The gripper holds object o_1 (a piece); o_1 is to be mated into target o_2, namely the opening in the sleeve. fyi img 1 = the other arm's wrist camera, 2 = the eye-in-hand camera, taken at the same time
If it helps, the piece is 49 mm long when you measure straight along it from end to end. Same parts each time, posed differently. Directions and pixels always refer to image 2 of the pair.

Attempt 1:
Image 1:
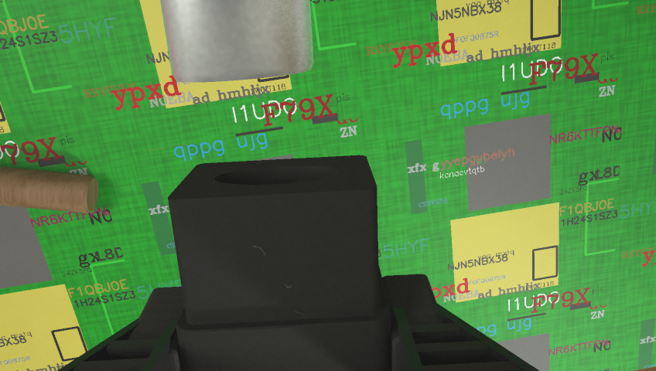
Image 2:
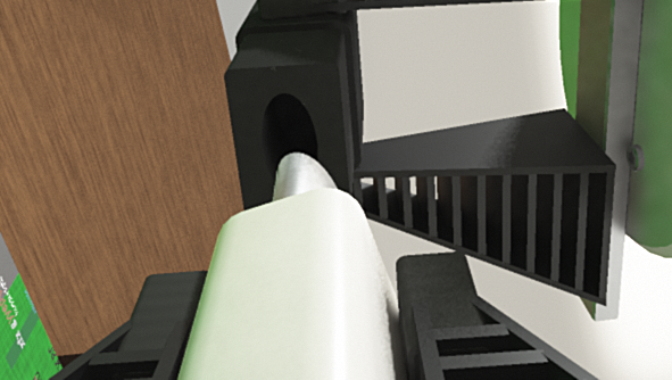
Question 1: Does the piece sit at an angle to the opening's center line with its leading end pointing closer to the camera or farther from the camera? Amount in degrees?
0.8° farther
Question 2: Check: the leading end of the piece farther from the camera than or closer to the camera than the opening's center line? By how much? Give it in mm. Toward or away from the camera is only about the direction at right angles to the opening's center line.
1.1 mm farther
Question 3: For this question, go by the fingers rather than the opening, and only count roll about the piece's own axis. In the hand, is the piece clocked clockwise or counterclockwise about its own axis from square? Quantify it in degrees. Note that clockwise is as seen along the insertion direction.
14.7° counterclockwise
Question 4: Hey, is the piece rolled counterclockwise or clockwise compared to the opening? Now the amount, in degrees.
14.7° counterclockwise
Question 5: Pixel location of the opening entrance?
(289, 145)

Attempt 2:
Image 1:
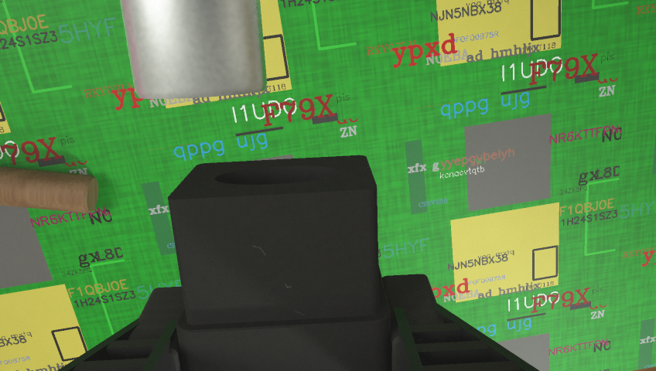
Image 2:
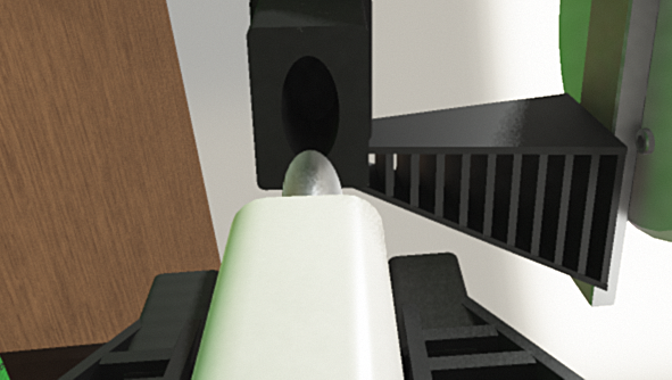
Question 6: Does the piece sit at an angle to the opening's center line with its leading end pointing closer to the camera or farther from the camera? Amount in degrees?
0.0°
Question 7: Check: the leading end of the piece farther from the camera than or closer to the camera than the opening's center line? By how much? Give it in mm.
9.1 mm farther
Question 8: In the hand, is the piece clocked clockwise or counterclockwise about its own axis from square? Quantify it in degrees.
2.6° clockwise
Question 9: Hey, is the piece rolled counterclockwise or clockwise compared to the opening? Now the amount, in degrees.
0.9° counterclockwise
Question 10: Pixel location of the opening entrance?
(310, 111)

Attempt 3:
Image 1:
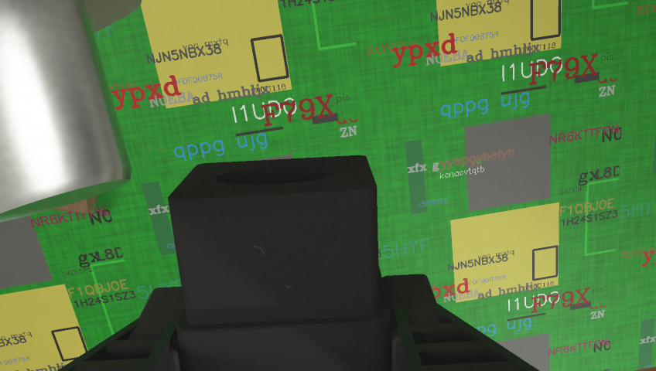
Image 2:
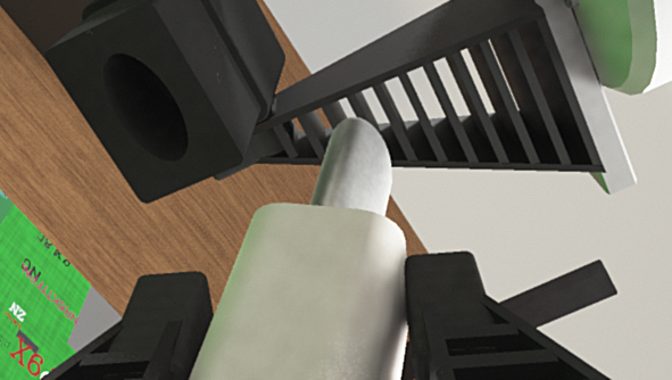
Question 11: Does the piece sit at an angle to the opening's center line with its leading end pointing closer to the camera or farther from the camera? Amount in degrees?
21.3° closer
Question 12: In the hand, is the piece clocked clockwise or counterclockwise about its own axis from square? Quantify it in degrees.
2.8° counterclockwise
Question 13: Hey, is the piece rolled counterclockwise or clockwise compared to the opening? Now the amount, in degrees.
21.1° clockwise
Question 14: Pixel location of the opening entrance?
(146, 109)
